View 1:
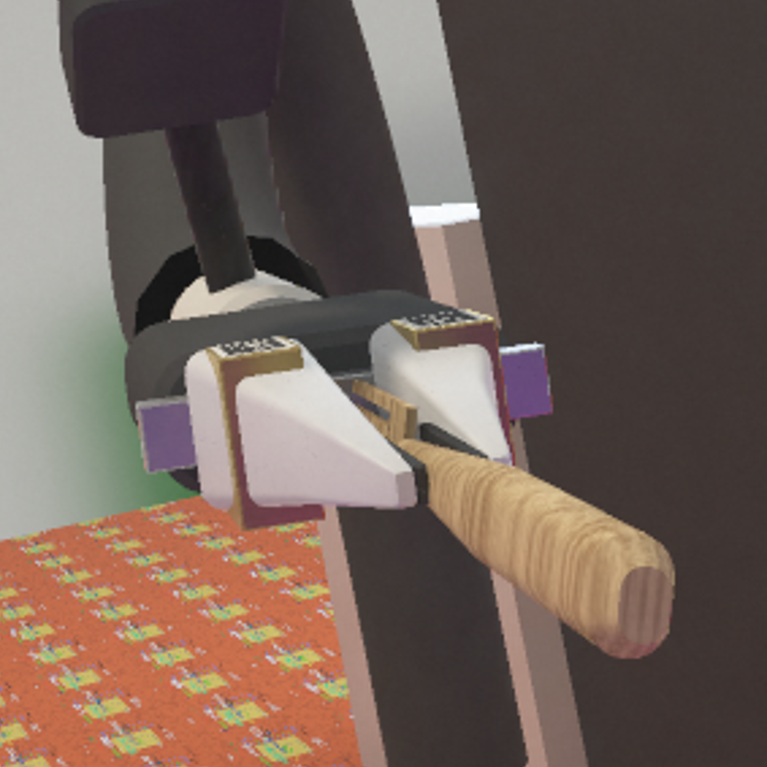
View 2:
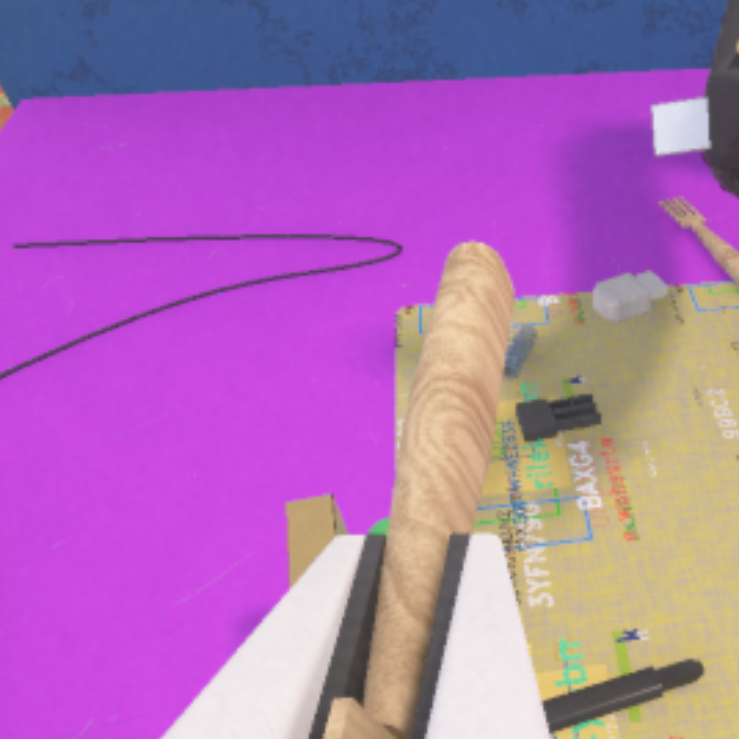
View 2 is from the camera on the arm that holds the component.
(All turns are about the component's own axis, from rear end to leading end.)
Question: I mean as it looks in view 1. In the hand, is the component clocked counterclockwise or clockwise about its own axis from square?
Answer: Clockwise
